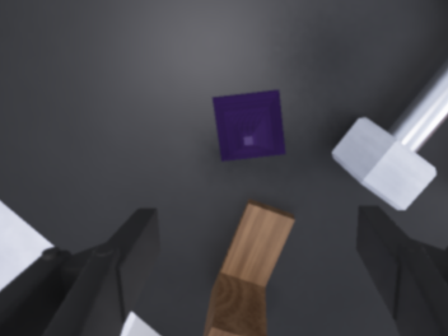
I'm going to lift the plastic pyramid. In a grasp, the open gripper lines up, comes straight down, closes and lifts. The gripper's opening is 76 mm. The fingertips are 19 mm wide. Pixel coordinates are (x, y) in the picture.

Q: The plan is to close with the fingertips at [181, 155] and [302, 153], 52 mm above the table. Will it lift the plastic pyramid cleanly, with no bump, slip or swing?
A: No.
